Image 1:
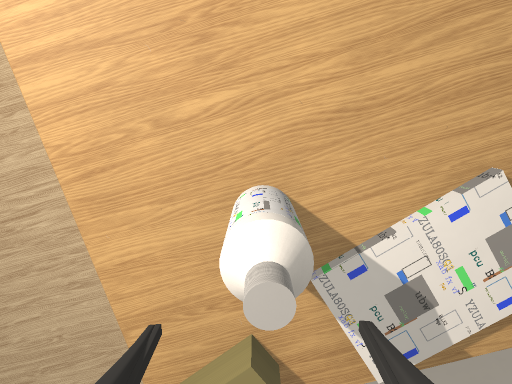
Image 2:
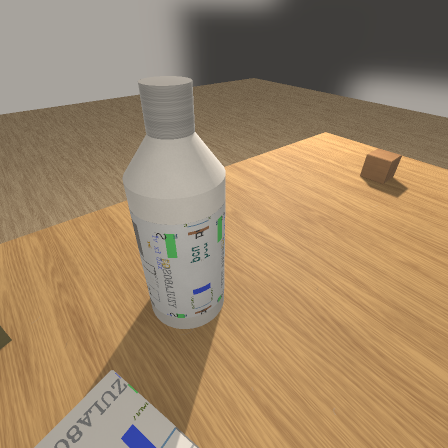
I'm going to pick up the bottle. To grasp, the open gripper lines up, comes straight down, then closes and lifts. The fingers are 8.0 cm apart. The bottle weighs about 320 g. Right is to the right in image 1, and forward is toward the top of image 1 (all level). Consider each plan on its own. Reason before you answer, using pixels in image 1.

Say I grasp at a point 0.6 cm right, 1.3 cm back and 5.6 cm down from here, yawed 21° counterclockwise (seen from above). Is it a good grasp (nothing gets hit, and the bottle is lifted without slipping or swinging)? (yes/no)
Open fingertips: (206, 312) and (334, 264)
Their height above the table: 15.6 cm
Way in: clear.
The fingers overlap it by 1.9 cm from their tips.
Width at the pads: 2.7 cm
Once gripped, the pads press on it head-on.
Weight: about 320 g
Center of mass: (264, 239), 0.1 cm horizontally from the middle of where it's gripped
The pads can hold that.
Answer: yes

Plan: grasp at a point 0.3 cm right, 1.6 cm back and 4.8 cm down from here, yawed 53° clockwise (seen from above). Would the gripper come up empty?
Open fingertips: (218, 248) and (306, 351)
Their height above the table: 16.4 cm
Way in: clear.
The fingers overlap it by 1.1 cm from their tips.
Width at the pads: 2.7 cm
Once gripped, the pads press on it about 10° from head-on.
Weight: about 320 g
Center of mass: (264, 239), 0.5 cm horizontally from the middle of where it's gripped
The pads can hold that.
Answer: No

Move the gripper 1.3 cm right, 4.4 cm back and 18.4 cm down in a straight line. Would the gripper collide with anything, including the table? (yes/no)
Path of the gripper's tip: (260, 326) to (271, 253)
Height above the table: 21.2 cm to 2.8 cm
After 12.2 cm, the body of the gripper hits the bottle at (249, 322).
Answer: yes

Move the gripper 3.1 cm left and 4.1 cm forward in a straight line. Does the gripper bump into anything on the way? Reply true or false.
Path of the gripper's tip: (260, 326) to (178, 231)
Height above the table: 21.2 cm to 21.2 cm
Nothing is in the way.
Answer: false

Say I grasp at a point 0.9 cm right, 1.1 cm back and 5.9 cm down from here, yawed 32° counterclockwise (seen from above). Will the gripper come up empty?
Open fingertips: (217, 315) and (332, 247)
Their height above the table: 15.2 cm
Way in: clear.
The fingers overlap it by 2.3 cm from their tips.
Width at the pads: 2.7 cm
Once gripped, the pads press on it head-on.
Weight: about 320 g
Center of mass: (264, 239), 0.1 cm horizontally from the middle of where it's gripped
The pads can hold that.
Answer: No

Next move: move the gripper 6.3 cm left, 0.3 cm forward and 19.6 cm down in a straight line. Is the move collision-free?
Path of the gripper's tip: (260, 326) to (193, 203)
Height above the table: 21.2 cm to 1.5 cm
After 7.3 cm, a finger hits the bottle at (287, 259).
Answer: No

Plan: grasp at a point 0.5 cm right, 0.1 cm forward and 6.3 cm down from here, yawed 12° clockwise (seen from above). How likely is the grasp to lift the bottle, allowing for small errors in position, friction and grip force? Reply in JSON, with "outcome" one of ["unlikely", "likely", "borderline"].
Open fingertips: (201, 249) and (333, 273)
Their height above the table: 14.9 cm
Way in: clear.
The fingers overlap it by 2.6 cm from their tips.
They meet a corner or a slope.
That's too steep for friction to hold.
Answer: {"outcome": "unlikely"}

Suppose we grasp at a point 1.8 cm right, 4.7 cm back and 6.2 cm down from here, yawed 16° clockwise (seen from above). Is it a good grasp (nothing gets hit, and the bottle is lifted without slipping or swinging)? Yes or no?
Open fingertips: (225, 319) and (349, 349)
Their height above the table: 14.9 cm
Way in: clear.
Between the pads: nothing. They close 1.3 cm to the side of it.
Answer: No
